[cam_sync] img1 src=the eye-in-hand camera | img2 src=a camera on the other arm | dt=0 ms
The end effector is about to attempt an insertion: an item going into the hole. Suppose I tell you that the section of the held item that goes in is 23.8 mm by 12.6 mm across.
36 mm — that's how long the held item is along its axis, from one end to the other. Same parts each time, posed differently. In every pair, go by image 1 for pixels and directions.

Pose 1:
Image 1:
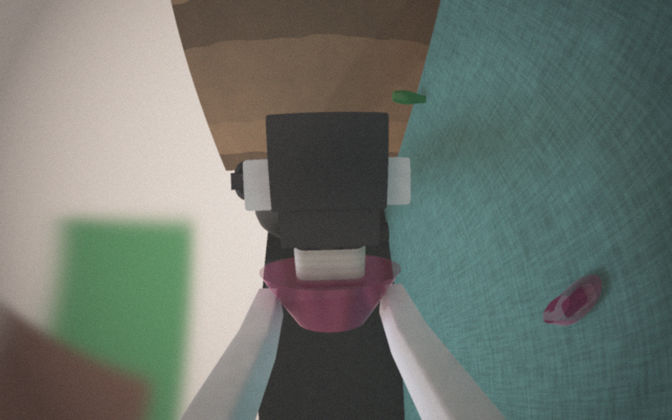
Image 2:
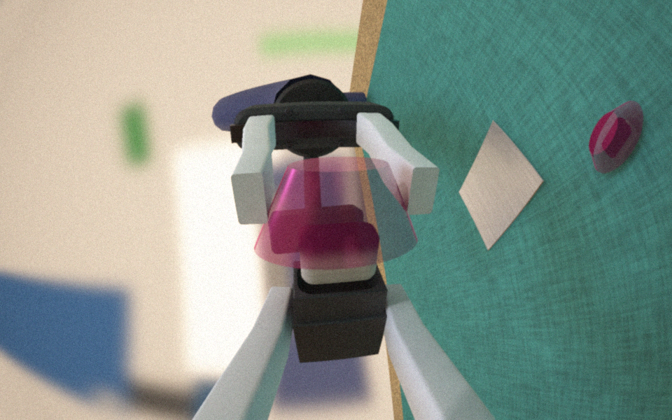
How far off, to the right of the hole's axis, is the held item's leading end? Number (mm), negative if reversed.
0.0
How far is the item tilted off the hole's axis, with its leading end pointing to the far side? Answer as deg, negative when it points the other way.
0
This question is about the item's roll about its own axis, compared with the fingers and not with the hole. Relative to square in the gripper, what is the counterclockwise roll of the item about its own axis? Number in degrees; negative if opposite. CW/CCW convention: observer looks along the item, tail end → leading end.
0
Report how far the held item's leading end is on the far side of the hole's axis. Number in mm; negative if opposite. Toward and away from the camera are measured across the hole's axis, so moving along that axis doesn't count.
0.0
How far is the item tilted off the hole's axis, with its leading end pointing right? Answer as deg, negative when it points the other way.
0
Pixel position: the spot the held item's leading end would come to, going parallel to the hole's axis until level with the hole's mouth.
x=329, y=235
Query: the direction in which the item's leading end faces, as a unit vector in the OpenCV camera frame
[-0.02, -0.95, -0.30]

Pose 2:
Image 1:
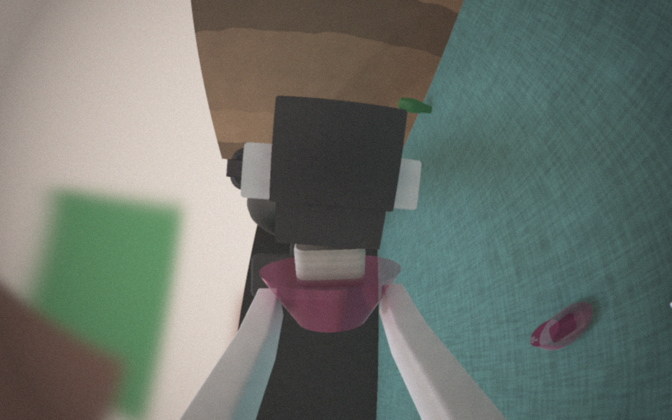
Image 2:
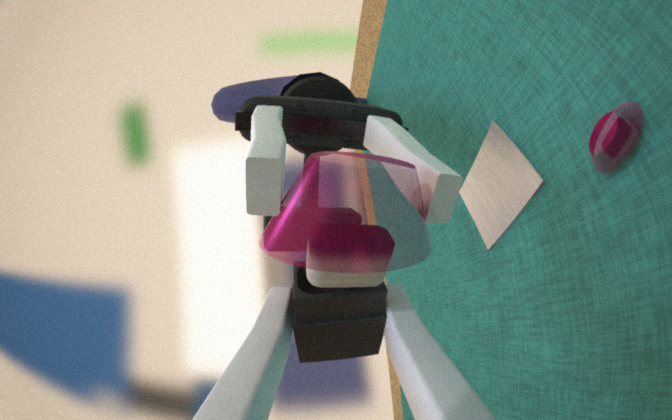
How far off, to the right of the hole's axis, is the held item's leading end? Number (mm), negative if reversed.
1.1
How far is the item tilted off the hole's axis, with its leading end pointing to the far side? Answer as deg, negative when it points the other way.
0
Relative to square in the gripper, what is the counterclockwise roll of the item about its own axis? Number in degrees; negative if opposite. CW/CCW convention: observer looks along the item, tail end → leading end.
0
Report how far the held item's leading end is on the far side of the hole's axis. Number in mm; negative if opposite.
5.1
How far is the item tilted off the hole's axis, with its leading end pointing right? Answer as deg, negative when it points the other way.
-7
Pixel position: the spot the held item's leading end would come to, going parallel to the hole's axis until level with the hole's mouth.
x=331, y=228
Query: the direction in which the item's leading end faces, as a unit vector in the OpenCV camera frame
[-0.02, -0.95, -0.30]

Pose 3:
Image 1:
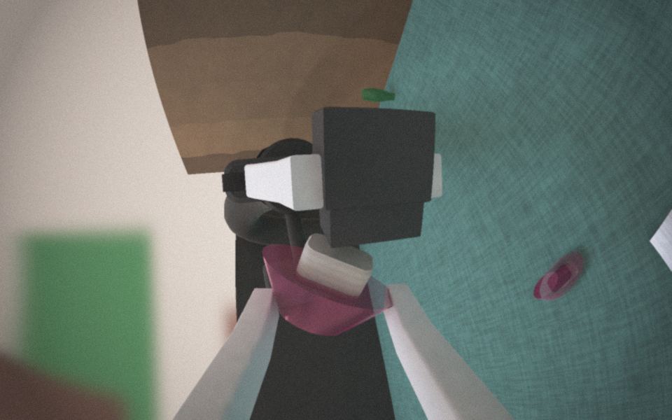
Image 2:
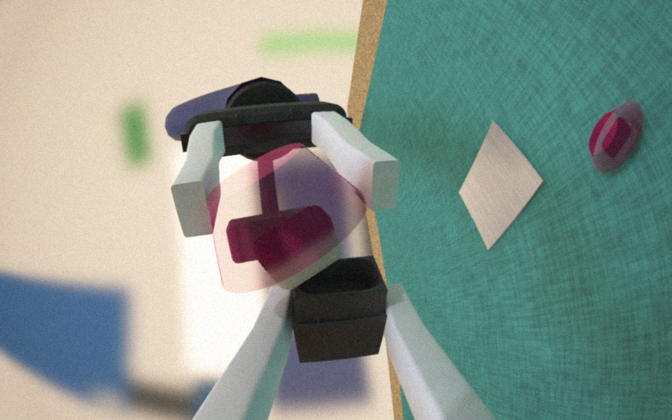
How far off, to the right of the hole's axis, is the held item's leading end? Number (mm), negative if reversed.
-8.8
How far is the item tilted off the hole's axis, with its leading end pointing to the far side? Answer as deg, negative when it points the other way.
-3
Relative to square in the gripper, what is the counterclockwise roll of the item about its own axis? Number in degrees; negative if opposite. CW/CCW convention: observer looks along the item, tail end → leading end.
12
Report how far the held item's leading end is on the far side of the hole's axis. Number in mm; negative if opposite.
-3.6
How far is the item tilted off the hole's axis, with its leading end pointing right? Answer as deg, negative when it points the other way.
21
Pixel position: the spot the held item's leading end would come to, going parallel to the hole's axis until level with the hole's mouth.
x=341, y=235
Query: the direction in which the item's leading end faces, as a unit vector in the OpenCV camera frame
[0.34, -0.87, -0.36]
